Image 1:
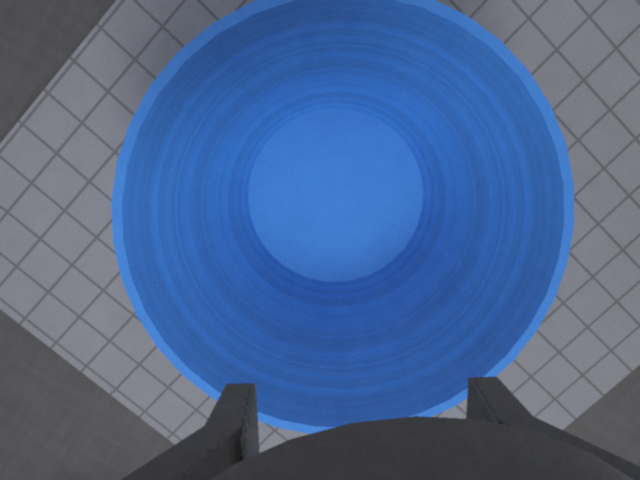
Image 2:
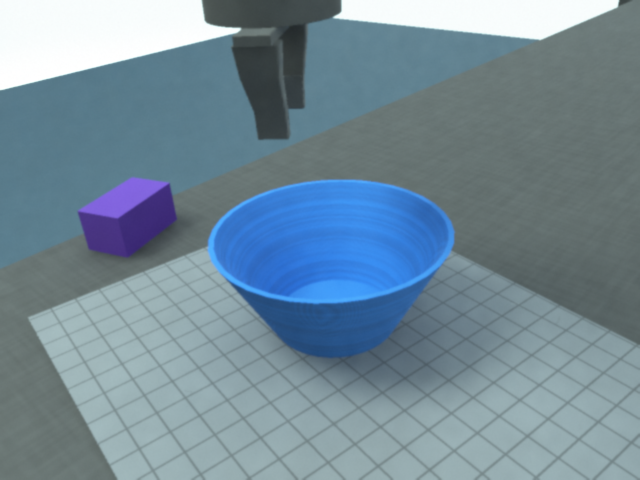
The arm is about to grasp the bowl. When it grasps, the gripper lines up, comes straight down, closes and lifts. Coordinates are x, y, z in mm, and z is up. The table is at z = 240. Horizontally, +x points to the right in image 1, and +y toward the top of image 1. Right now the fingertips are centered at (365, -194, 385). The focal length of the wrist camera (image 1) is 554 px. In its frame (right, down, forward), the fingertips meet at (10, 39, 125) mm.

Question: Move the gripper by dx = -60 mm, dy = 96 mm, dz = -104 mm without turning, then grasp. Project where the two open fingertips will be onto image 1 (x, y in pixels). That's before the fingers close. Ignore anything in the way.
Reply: (111, 23) and (241, 21)

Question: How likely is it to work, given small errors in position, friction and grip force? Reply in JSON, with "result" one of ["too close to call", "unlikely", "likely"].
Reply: {"result": "unlikely"}
